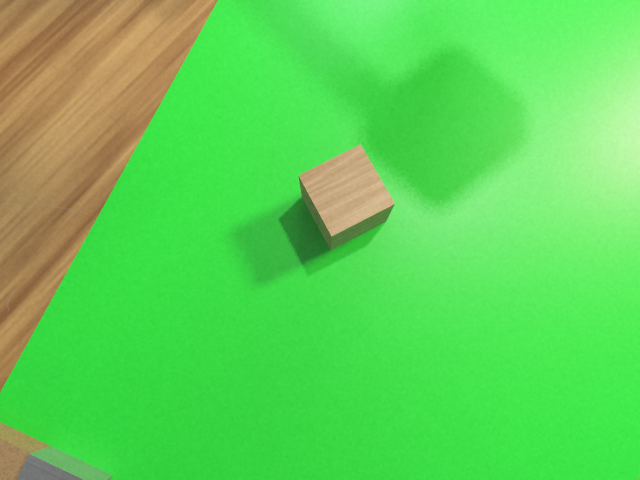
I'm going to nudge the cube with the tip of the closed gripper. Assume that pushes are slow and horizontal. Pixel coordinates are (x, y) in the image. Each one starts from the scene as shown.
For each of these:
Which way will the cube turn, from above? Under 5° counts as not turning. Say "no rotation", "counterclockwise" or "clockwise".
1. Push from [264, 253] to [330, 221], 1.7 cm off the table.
counterclockwise
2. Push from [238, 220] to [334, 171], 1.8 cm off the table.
clockwise
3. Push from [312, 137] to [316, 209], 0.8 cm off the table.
counterclockwise
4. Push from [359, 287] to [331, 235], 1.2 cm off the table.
clockwise
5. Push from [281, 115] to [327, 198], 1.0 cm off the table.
counterclockwise
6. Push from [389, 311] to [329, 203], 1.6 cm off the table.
clockwise
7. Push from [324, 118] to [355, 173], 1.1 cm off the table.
clockwise
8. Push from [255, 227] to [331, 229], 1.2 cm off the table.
counterclockwise
